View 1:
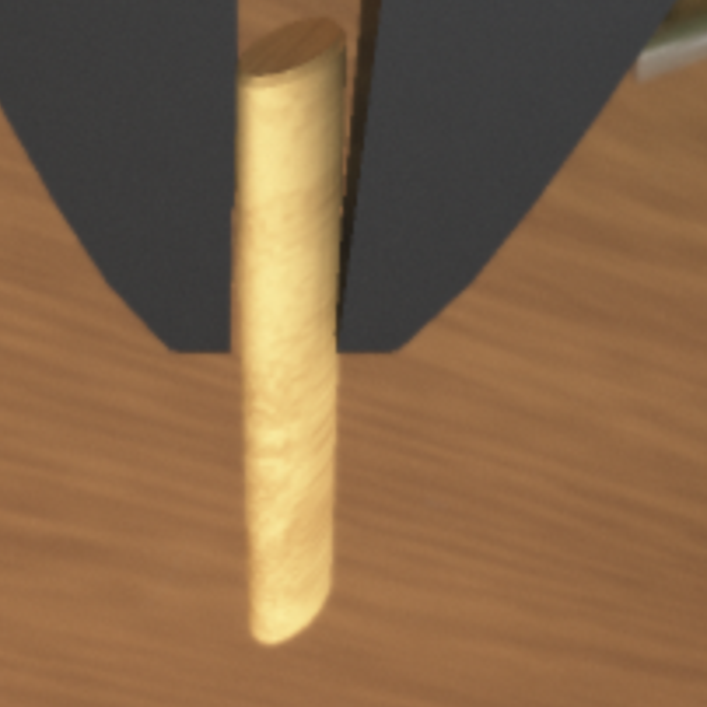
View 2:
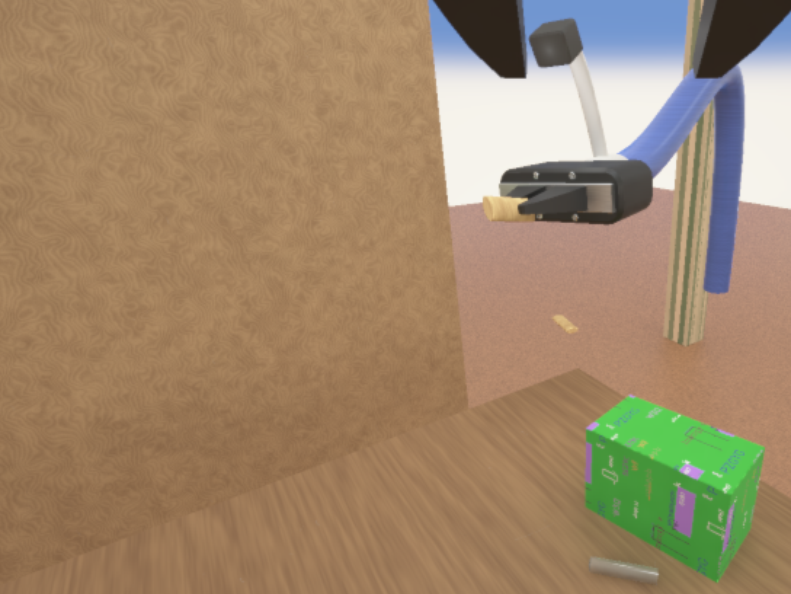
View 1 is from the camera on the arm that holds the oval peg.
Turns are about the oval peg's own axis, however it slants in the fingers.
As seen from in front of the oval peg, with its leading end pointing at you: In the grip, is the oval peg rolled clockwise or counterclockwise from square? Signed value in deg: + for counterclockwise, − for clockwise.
21
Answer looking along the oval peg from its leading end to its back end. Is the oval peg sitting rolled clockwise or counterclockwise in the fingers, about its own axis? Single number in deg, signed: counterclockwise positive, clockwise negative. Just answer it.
21
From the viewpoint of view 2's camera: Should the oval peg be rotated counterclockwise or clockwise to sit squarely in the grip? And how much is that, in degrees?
21° clockwise
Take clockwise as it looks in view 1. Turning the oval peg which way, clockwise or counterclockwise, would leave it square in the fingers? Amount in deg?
21° counterclockwise
